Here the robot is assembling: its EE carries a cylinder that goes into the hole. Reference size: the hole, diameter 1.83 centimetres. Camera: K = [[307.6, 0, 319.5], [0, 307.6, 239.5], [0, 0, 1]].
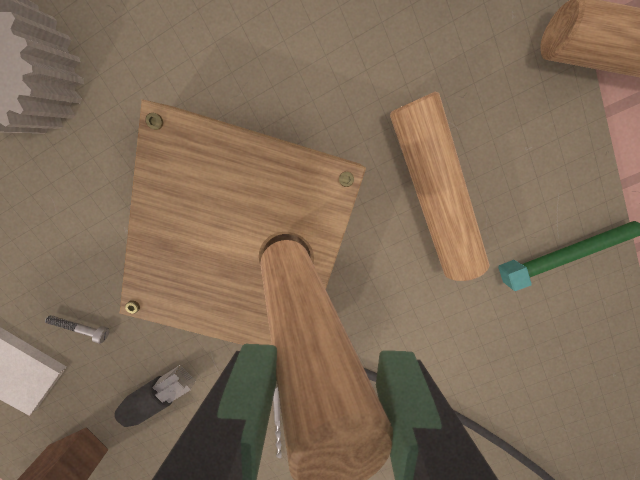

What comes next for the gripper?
Tilt the cylinder's tail end 16° left, pivoting on its leading end. Then push it straight in.
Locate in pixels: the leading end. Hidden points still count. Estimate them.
(285, 261)
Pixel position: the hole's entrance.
(286, 258)
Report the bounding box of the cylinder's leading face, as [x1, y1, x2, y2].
[263, 241, 305, 280]
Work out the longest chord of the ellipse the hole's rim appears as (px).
49 px
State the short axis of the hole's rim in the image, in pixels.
45 px
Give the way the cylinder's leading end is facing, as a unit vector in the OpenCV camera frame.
[-0.24, -0.38, 0.90]
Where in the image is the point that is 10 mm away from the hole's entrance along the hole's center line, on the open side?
(282, 268)
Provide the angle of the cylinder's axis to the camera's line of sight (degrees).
27°
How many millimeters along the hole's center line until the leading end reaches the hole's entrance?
3.9 mm
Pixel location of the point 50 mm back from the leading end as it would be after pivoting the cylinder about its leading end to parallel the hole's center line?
(254, 350)
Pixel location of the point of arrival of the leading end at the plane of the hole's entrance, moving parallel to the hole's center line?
(286, 257)
